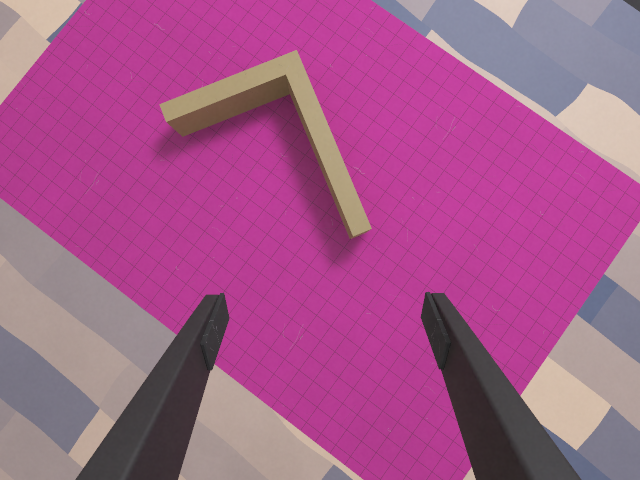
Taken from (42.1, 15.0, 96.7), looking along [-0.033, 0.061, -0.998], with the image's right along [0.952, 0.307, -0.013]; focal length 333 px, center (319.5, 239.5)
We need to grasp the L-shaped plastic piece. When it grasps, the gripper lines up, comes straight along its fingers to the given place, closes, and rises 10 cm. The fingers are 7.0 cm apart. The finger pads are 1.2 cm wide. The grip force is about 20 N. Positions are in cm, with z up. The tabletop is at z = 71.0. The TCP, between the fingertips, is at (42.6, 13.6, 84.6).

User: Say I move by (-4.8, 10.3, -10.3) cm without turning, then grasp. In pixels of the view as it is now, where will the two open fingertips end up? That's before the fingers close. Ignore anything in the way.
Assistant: (253, 121) and (354, 119)

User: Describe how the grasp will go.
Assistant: The fingers miss it, and close on air.

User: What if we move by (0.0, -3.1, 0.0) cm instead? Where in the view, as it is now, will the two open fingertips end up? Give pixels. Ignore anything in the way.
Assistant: (199, 388) and (397, 388)

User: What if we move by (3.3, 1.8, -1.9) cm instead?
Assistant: (329, 284) and (499, 282)

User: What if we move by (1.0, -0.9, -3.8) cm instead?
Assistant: (265, 321) and (414, 320)

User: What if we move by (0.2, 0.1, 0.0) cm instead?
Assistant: (234, 303) and (429, 302)
